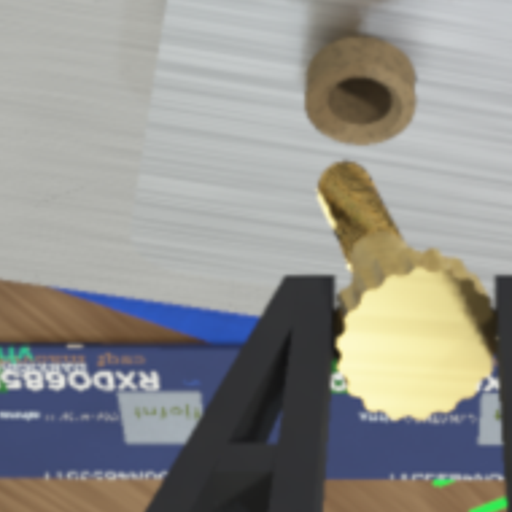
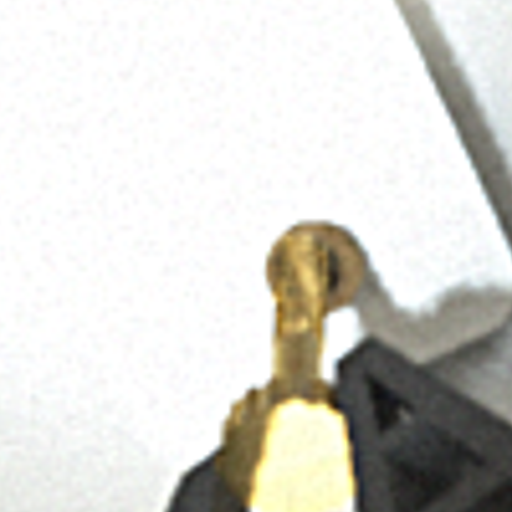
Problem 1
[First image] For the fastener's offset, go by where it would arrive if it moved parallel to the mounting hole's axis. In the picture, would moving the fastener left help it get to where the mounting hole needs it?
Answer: No

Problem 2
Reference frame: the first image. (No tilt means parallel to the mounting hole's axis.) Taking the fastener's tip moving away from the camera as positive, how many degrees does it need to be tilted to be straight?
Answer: -23°

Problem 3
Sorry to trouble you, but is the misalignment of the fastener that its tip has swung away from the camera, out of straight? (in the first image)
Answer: Yes

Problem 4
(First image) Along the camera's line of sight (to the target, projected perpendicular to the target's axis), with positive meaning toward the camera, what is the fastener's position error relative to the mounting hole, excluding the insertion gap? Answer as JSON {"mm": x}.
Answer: {"mm": -3}

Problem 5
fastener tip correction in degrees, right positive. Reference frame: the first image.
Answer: 12

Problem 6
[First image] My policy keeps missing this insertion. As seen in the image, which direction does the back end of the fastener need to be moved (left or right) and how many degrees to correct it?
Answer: Left, 12 degrees

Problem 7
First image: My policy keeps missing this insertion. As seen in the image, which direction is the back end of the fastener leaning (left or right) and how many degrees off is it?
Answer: Right, 12 degrees
